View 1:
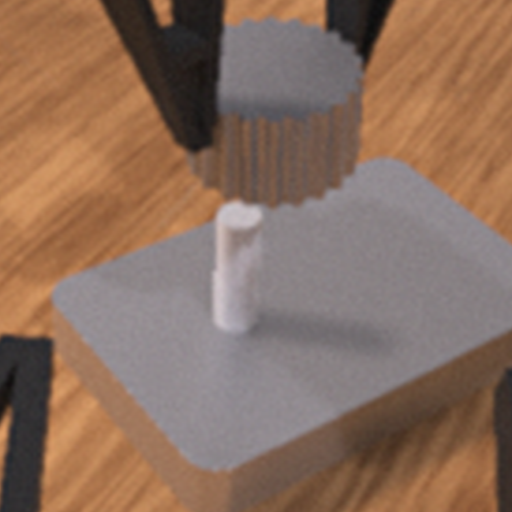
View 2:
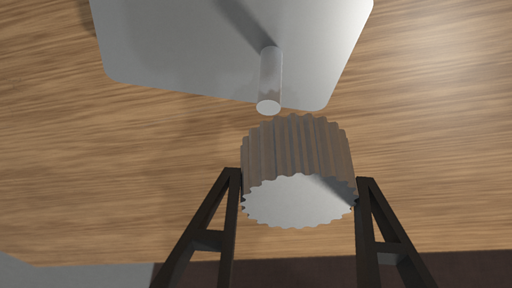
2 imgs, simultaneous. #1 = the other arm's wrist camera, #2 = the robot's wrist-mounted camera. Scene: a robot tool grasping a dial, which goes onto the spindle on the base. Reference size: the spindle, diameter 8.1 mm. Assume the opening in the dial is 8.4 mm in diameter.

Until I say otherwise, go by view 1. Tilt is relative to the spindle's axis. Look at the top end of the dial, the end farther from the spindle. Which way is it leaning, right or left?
Left
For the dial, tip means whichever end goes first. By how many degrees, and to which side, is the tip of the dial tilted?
2° to the right
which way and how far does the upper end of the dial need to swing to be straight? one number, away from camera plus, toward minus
+5°
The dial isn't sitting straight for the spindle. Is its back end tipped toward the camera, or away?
Toward
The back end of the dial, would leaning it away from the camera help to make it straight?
Yes
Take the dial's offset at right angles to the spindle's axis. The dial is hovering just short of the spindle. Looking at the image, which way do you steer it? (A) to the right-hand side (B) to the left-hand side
B
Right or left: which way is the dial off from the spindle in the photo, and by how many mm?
Right, 5.0 mm
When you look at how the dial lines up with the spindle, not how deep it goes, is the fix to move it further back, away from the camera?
Yes
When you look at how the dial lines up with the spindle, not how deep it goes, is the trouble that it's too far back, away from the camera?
No
